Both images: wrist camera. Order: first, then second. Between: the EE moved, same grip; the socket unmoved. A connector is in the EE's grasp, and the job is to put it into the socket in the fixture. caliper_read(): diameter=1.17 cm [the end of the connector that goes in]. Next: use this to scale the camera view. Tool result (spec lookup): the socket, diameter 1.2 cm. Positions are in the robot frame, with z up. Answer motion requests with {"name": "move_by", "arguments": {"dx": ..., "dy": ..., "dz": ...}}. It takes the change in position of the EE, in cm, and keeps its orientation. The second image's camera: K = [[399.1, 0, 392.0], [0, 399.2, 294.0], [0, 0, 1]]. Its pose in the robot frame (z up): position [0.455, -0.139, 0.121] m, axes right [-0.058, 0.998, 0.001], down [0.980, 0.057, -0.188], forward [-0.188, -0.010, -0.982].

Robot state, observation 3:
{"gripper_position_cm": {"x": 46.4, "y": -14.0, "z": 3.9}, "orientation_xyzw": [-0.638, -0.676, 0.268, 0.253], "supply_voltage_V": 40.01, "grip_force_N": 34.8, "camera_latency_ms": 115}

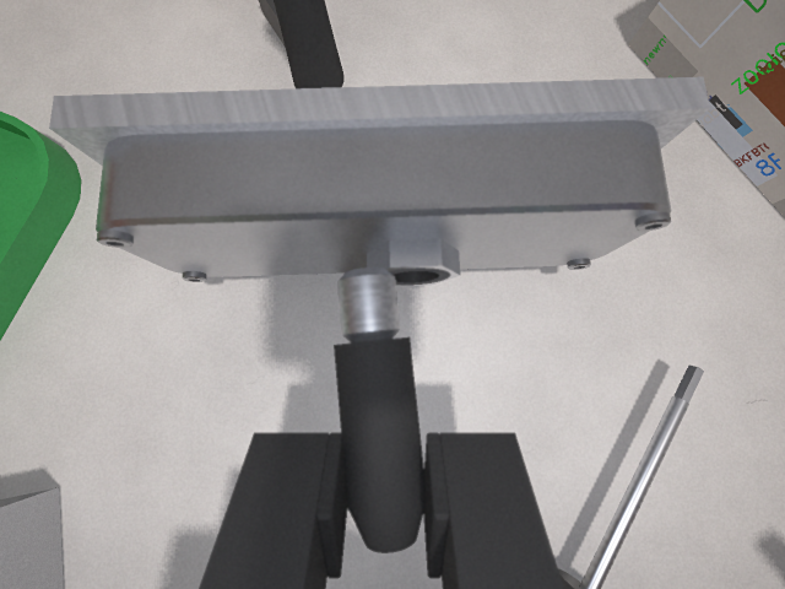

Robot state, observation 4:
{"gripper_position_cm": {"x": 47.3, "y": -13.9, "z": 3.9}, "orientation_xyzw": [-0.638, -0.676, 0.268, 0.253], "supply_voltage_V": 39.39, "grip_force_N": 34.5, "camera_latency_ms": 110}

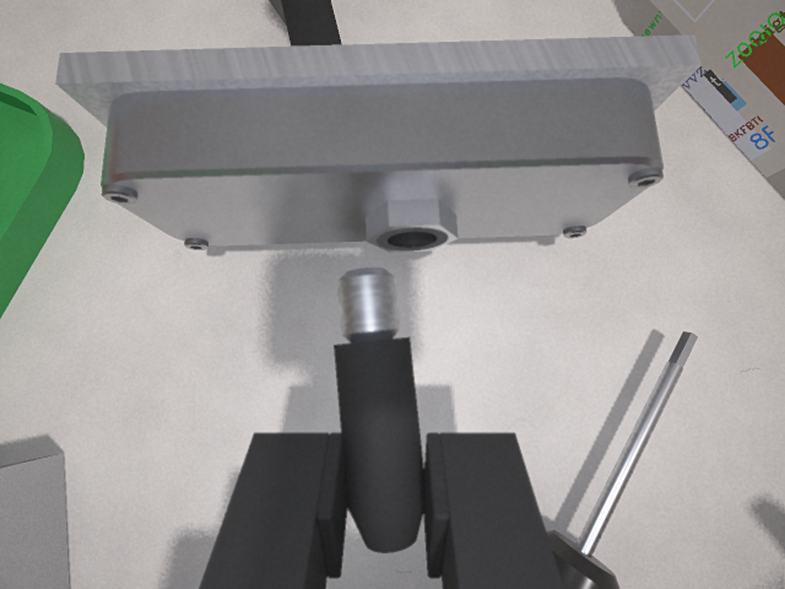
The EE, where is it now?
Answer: {"x": 47.3, "y": -13.9, "z": 3.9}

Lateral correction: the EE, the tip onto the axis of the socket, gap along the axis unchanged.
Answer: {"name": "move_by", "arguments": {"dx": -0.1, "dy": 1.1, "dz": -1.3}}

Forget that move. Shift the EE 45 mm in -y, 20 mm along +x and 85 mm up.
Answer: {"name": "move_by", "arguments": {"dx": 2.0, "dy": -4.5, "dz": 8.5}}

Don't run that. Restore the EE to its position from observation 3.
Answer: {"name": "move_by", "arguments": {"dx": -0.9, "dy": -0.1, "dz": 0.0}}
